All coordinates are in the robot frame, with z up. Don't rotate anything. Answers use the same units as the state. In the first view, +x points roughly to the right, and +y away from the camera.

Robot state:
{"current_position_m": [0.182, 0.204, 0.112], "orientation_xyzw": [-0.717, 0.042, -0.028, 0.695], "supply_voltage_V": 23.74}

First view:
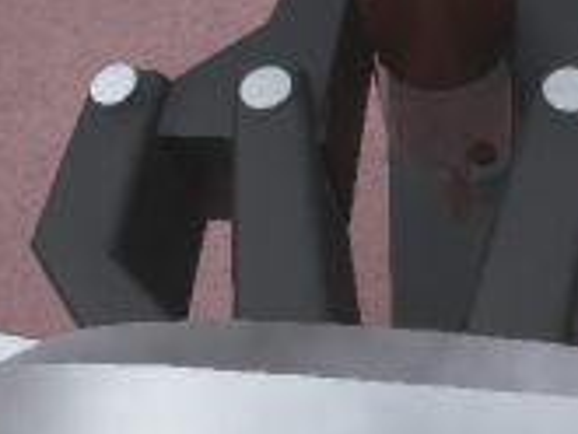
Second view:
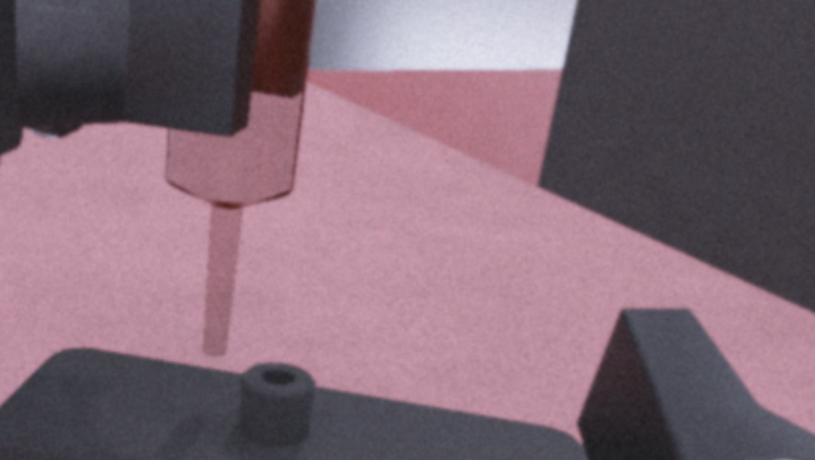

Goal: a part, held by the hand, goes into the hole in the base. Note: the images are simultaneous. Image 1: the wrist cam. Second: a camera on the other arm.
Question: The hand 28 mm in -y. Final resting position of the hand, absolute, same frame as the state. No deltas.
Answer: [0.182, 0.176, 0.112]
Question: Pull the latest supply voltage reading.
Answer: 23.74 V
